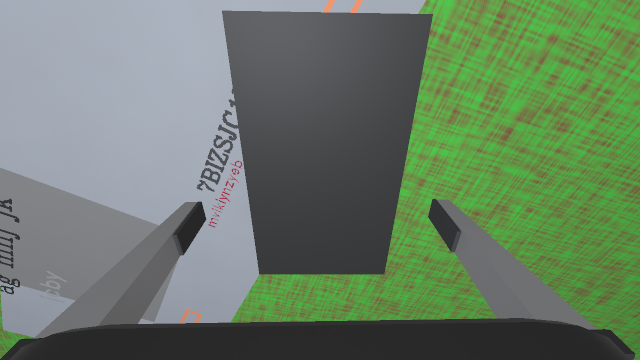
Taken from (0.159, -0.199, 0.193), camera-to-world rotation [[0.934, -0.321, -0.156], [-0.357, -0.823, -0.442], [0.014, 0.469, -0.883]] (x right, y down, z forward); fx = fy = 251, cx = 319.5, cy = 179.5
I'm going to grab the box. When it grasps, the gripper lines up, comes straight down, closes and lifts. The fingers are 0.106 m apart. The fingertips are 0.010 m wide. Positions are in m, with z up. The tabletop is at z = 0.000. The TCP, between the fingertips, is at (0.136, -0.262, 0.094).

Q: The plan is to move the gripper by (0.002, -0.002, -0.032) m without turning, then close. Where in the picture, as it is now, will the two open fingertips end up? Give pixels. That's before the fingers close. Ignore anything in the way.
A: (231, 180) and (412, 178)

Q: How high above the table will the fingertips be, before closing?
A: 0.063 m

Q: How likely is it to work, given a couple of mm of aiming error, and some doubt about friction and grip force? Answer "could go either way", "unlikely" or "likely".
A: unlikely
